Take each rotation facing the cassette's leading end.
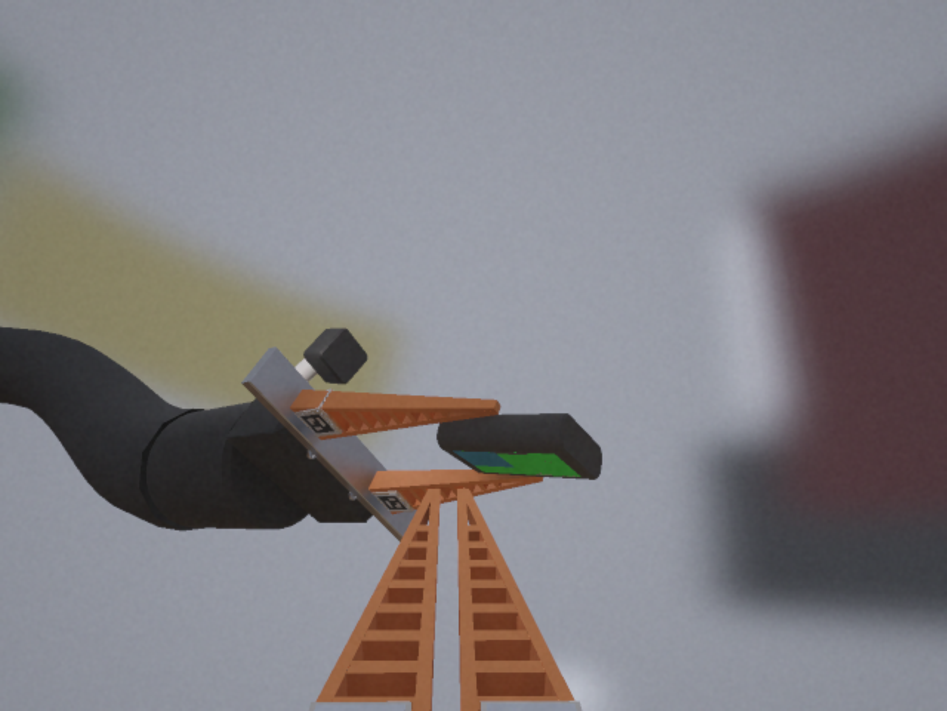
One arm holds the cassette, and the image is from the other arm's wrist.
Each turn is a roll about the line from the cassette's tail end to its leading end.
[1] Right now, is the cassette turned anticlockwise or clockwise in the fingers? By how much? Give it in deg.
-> anticlockwise, 17 degrees
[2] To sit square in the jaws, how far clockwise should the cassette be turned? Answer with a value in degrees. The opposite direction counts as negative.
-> 17
